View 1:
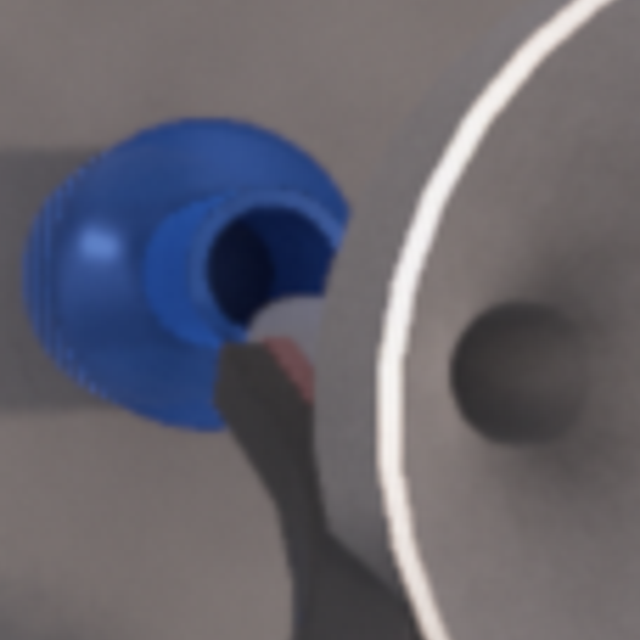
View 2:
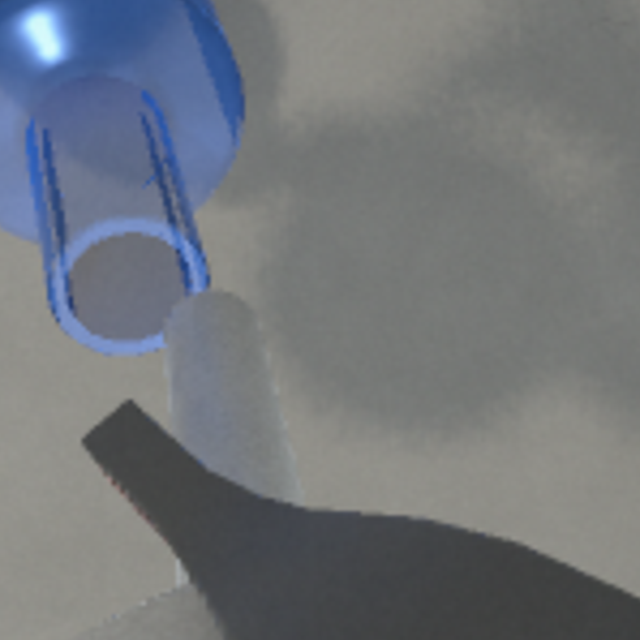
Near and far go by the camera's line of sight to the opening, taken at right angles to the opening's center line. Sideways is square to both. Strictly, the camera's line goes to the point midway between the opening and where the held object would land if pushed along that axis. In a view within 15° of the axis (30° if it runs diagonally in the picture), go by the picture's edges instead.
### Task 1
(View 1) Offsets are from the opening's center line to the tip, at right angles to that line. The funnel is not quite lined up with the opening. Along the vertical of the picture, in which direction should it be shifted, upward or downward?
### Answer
Upward

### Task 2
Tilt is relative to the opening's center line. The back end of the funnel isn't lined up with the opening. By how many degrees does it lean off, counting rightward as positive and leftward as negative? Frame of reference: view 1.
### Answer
+7°

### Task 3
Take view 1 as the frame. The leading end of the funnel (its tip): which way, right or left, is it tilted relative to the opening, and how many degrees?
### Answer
Left, 7°

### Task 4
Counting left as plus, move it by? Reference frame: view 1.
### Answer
-0.8 mm

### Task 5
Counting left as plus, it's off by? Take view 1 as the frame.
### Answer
0.8 mm

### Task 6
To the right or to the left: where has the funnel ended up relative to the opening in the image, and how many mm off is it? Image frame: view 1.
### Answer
To the left, 0.8 mm
